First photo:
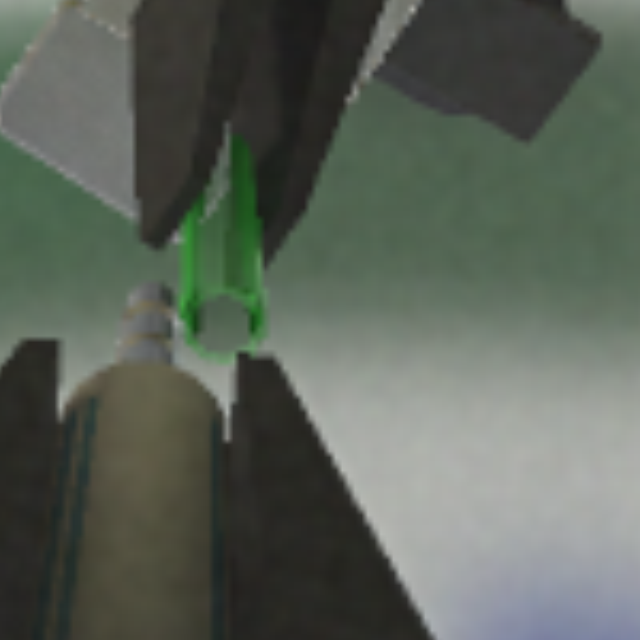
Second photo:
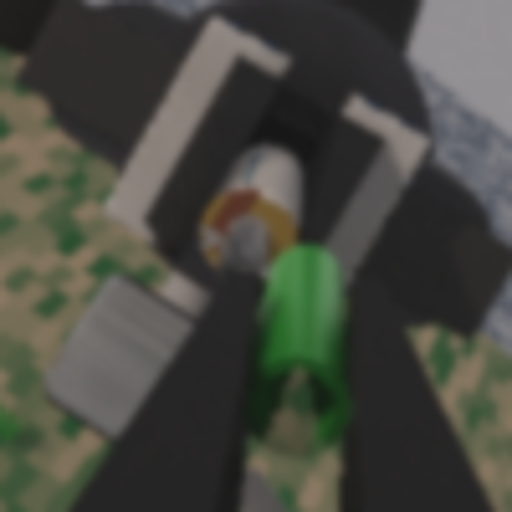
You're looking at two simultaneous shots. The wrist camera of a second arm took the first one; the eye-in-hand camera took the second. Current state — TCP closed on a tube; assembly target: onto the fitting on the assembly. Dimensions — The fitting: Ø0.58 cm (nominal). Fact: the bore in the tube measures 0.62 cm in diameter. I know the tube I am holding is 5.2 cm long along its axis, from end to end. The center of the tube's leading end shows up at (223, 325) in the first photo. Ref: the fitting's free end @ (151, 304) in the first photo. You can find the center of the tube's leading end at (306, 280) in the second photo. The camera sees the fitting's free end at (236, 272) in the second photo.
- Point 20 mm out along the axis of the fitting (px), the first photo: (157, 231)
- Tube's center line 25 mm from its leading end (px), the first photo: (220, 237)
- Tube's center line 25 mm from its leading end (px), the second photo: (302, 330)
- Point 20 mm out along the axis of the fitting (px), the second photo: (225, 308)
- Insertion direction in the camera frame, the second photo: [0.05, -0.03, 1.00]
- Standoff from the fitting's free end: 7 mm
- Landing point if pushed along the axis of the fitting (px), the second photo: (306, 268)
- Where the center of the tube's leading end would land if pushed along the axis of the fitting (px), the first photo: (224, 355)
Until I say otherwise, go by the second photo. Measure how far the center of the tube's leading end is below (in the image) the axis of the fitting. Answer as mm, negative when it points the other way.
-1
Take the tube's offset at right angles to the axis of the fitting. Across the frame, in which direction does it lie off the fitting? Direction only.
right
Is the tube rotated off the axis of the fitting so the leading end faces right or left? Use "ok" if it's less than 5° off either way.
ok
